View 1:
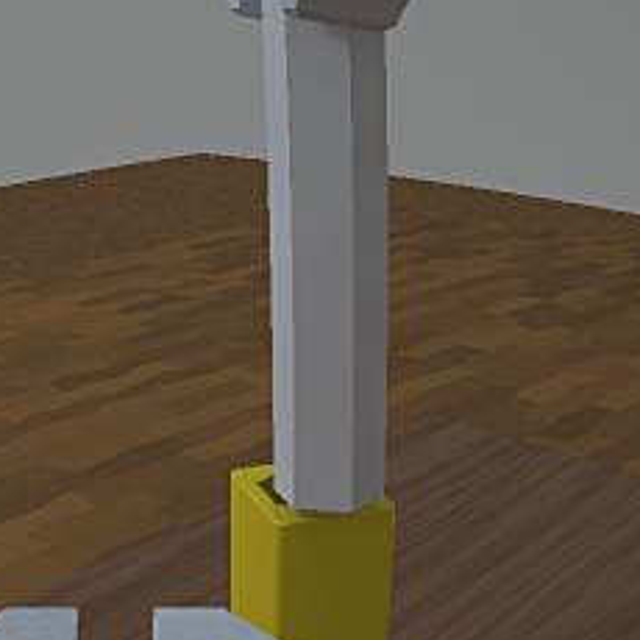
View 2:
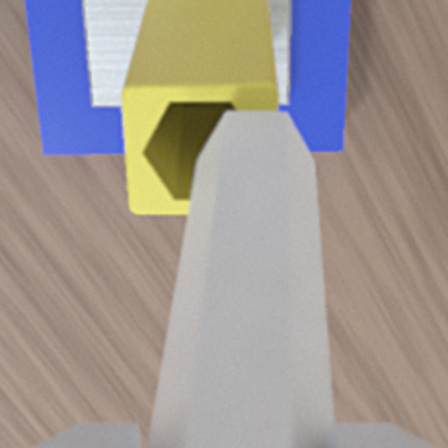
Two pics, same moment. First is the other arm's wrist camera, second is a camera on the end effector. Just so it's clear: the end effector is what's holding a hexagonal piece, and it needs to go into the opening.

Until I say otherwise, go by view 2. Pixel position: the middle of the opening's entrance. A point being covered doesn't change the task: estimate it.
[201, 152]
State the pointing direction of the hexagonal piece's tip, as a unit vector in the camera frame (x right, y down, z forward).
[0.04, -0.54, 0.84]
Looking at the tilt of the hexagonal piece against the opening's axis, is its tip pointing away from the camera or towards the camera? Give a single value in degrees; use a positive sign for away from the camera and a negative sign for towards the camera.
0.0
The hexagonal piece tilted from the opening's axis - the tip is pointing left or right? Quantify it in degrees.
right, 2.1°
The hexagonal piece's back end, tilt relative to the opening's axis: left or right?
left
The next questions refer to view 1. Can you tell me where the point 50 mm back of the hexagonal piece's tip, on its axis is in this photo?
[327, 178]
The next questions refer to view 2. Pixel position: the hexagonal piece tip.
[256, 157]
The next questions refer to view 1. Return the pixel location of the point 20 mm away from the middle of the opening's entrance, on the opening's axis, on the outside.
[312, 370]
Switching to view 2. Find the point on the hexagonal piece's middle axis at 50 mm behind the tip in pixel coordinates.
[247, 334]
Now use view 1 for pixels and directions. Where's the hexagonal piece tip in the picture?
[328, 498]
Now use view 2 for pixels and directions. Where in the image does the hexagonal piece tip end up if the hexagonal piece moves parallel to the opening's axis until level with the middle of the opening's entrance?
[256, 153]
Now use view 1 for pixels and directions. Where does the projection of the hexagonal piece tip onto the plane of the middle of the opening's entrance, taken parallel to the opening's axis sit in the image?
[328, 506]
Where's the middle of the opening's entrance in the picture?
[310, 486]
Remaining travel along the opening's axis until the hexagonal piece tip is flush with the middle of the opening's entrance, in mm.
1.3 mm
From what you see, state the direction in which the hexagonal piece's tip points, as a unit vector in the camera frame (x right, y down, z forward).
[0.06, 0.92, 0.39]
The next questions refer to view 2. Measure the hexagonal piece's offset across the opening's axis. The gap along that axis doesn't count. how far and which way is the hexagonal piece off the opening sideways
8.2 mm right
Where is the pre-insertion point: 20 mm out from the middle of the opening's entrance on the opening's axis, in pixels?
[197, 208]
